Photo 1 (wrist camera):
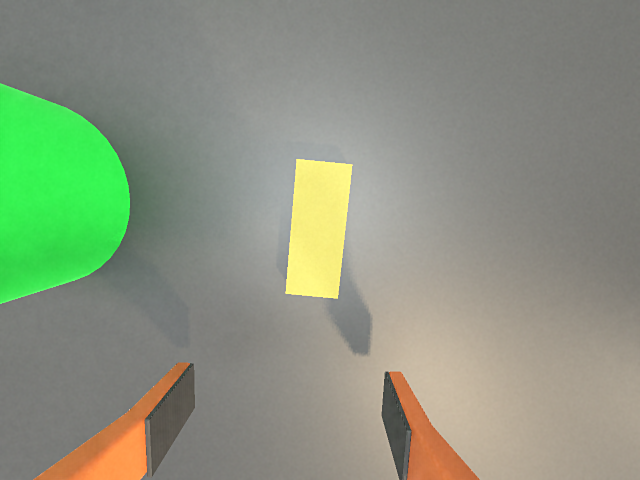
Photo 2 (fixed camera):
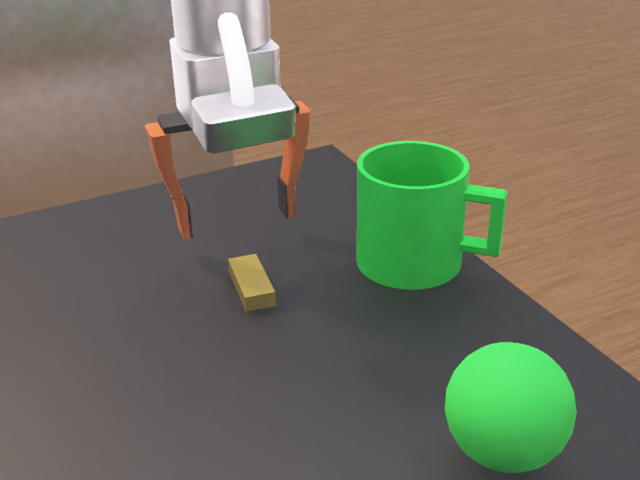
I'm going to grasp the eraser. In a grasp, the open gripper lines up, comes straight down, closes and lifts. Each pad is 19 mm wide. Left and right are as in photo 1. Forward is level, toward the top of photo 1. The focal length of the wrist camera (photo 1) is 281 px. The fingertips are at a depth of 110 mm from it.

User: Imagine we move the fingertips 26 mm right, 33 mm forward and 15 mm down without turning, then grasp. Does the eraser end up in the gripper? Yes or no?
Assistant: Yes

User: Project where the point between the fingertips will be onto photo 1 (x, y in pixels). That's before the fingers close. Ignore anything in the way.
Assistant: (352, 296)

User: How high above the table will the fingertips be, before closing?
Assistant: 6 mm

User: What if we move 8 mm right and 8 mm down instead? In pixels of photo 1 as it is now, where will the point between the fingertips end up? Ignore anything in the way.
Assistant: (311, 376)

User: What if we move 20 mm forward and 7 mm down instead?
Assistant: (290, 334)
